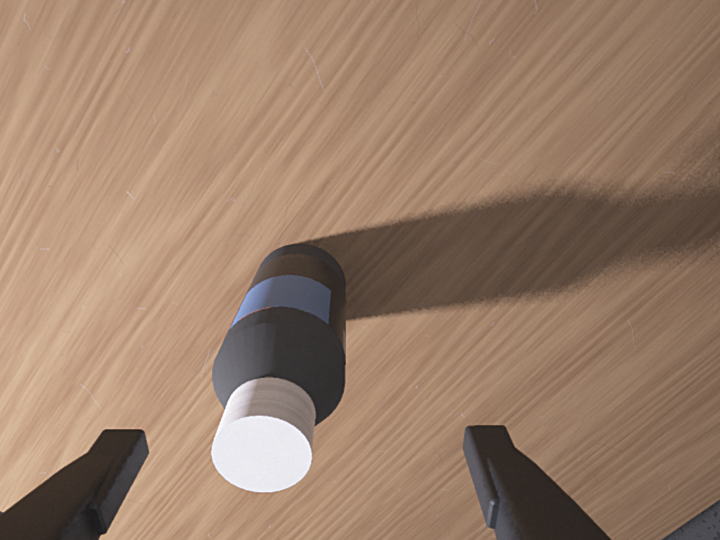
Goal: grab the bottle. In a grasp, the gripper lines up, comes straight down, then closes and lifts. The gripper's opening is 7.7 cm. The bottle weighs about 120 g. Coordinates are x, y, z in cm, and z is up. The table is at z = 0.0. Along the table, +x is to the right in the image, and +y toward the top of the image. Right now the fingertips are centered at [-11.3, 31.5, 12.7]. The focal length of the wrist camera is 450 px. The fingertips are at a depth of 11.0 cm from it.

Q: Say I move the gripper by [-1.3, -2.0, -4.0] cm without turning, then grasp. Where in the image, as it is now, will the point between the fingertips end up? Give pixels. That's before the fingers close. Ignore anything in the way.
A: [280, 400]

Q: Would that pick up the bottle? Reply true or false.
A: true
